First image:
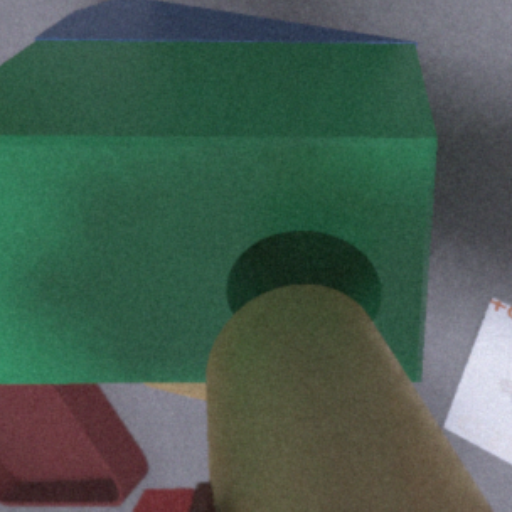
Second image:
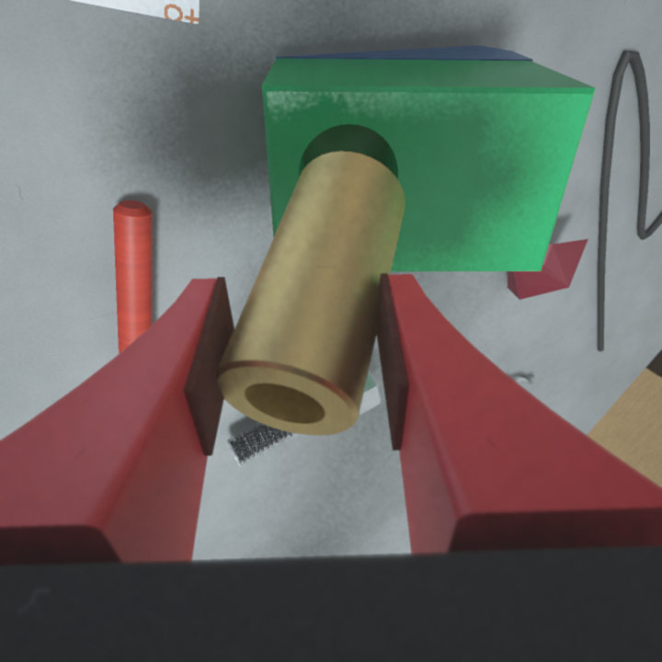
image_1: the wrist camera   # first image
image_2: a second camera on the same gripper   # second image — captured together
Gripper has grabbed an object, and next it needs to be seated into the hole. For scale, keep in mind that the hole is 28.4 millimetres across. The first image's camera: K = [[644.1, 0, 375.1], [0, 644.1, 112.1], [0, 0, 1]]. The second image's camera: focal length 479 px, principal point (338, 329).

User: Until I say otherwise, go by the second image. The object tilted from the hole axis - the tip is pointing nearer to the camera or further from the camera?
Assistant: Nearer
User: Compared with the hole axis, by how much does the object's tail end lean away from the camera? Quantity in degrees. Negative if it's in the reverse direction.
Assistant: 16.7
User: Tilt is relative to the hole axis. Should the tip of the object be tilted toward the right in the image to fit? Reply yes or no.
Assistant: no
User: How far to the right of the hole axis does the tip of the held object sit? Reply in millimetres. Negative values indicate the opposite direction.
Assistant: 0
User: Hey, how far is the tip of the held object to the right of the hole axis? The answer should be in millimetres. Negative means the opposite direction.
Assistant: 0
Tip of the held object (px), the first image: (296, 369)
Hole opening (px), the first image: (304, 294)
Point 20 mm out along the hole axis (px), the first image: (294, 382)
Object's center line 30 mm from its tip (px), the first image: (336, 497)
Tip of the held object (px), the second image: (350, 199)
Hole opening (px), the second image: (348, 176)
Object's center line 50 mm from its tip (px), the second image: (297, 364)
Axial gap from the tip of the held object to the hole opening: 17 mm
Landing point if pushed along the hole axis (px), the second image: (347, 176)
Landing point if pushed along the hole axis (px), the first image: (305, 295)
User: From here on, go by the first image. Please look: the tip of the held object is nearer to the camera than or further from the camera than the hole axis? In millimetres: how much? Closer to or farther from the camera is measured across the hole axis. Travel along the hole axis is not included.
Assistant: 0 mm
